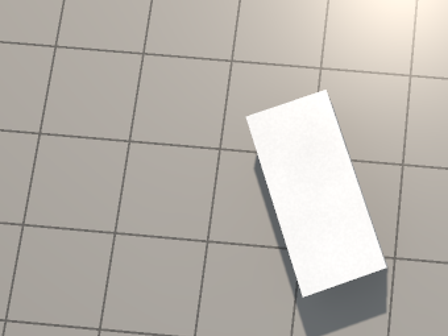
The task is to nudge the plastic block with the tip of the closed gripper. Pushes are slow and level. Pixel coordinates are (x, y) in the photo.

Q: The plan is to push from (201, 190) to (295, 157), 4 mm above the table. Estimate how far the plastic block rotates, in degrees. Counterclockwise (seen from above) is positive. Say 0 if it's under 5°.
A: -33
